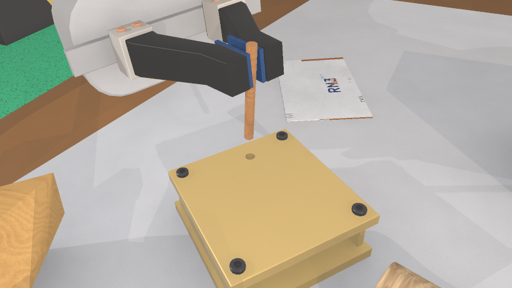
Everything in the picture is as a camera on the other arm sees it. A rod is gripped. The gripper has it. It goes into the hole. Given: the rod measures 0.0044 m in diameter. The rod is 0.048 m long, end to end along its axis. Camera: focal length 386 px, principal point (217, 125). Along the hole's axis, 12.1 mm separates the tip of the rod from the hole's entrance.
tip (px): (248, 136)
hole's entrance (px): (250, 156)
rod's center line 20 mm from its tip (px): (249, 102)
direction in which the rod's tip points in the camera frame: [0.03, 0.76, 0.65]
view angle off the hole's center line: 50°
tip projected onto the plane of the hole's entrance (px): (249, 156)

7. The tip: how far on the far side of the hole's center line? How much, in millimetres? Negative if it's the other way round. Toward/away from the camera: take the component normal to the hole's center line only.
0

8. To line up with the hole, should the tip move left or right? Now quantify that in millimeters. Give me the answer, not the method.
0 mm

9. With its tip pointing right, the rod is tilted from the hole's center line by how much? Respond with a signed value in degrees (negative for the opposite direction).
-4

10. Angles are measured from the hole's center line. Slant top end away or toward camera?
away
